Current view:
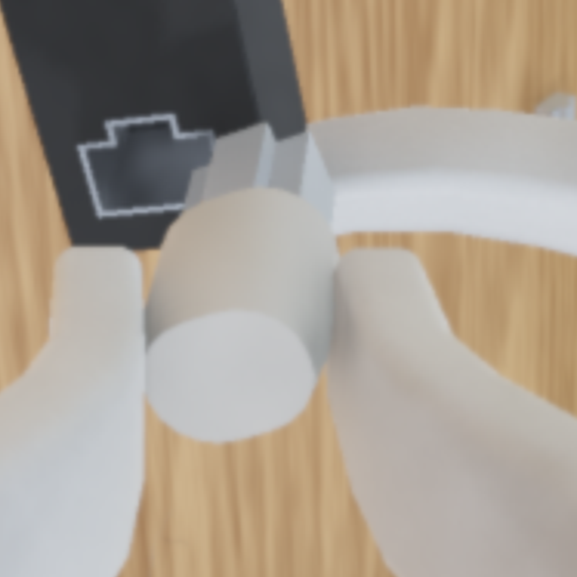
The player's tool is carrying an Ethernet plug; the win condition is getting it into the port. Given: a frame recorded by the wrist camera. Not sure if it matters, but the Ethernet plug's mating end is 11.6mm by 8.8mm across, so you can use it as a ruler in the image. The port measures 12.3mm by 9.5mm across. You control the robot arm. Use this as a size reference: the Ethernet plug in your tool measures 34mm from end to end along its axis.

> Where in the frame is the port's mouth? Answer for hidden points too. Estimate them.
x=154, y=174
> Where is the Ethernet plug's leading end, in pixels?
x=264, y=179
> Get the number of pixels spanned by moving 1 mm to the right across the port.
10.3
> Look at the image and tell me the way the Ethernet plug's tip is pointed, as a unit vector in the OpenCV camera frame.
[0.16, -0.50, 0.85]
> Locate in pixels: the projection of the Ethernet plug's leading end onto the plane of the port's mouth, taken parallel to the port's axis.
x=268, y=158
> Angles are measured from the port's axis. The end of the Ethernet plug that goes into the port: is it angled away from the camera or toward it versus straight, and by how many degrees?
Away from the camera, 7°
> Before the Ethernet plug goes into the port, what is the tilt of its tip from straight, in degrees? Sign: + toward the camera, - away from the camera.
-7°
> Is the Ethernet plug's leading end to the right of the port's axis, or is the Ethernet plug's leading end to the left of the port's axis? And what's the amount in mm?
10.3 mm right
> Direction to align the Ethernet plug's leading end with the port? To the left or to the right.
left
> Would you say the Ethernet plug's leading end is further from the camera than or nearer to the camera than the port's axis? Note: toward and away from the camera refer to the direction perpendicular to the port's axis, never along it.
nearer
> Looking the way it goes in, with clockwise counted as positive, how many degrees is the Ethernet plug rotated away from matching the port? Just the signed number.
-12
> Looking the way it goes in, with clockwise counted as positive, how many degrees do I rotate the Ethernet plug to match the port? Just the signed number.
+12
